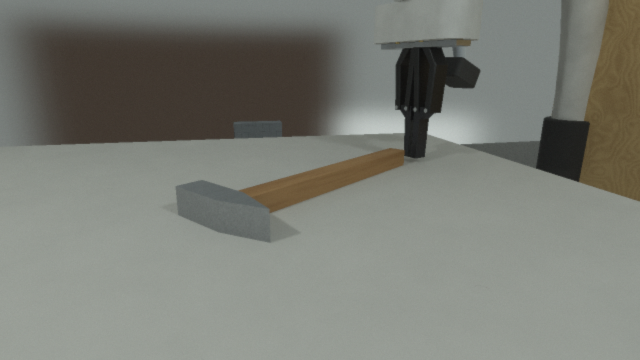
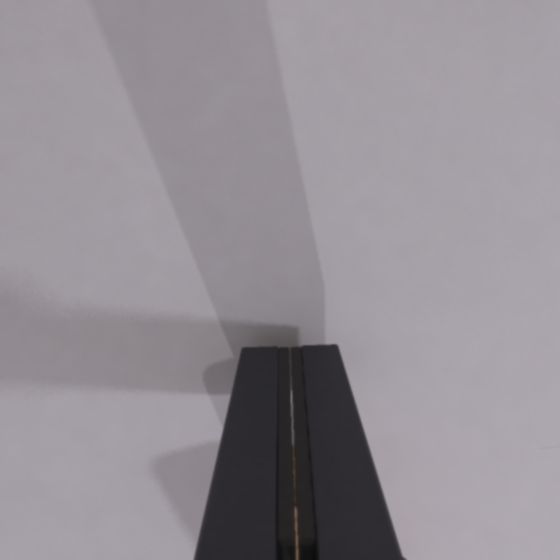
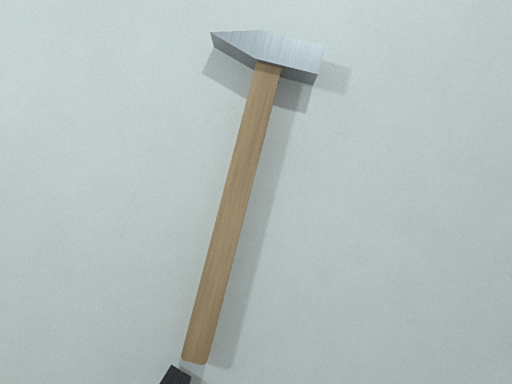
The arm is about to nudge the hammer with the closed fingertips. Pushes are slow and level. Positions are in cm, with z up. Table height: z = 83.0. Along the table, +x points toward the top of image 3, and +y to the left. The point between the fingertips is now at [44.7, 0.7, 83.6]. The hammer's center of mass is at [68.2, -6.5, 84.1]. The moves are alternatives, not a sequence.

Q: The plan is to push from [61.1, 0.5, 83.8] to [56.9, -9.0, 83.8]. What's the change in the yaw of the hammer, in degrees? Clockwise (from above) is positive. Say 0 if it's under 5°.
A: -35

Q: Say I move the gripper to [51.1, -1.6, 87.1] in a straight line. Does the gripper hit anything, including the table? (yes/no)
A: yes

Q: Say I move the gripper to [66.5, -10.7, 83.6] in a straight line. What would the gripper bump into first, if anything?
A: The hammer
